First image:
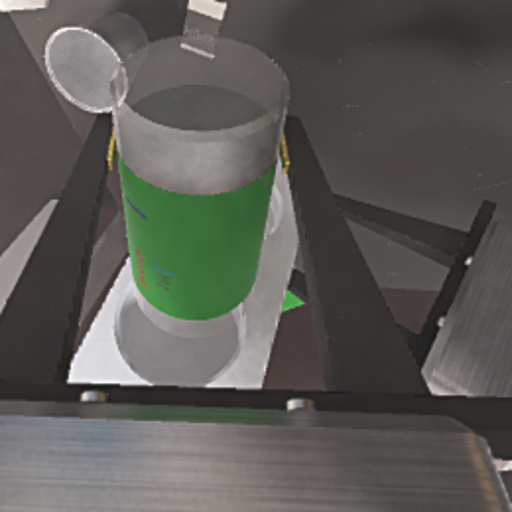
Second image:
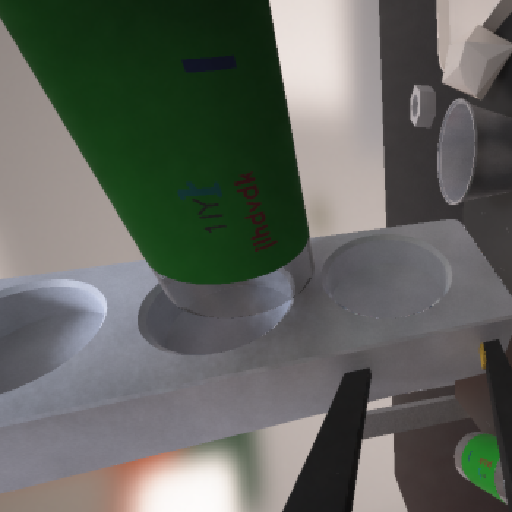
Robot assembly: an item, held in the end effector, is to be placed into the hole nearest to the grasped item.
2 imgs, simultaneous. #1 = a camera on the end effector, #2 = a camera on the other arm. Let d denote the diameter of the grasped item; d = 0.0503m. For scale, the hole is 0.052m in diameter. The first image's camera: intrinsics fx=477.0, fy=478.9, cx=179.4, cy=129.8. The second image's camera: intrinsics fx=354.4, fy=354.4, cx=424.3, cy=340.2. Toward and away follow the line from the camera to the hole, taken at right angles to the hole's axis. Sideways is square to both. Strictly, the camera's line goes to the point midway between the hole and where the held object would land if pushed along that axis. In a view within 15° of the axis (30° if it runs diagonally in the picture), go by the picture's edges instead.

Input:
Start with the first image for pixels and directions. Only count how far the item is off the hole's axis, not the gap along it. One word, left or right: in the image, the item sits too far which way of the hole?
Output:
right
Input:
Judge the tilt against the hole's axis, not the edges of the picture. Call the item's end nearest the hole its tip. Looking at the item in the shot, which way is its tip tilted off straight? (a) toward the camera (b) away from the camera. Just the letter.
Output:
a
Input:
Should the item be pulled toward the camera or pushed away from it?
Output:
pulled
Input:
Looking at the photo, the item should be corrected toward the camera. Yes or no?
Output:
Yes
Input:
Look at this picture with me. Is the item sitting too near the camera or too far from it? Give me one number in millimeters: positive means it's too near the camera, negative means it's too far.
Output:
-11 mm
